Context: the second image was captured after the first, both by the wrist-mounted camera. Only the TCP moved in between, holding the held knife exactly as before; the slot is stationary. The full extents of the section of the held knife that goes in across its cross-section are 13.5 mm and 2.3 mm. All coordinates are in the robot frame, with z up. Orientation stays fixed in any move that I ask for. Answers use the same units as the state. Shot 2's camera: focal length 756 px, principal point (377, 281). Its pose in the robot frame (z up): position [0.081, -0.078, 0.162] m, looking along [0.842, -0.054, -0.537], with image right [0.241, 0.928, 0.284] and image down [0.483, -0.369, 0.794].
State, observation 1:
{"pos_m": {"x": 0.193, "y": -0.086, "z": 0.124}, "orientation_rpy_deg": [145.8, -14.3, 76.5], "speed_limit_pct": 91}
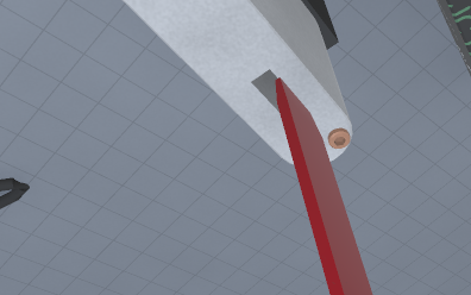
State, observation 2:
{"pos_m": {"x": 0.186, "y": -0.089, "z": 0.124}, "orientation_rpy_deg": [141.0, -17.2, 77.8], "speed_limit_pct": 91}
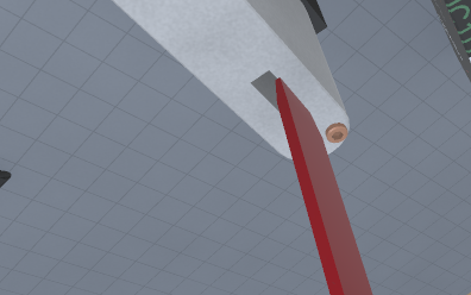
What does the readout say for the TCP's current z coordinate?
0.124
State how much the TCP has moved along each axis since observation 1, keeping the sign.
{"x": -0.007, "y": -0.003, "z": 0.000}
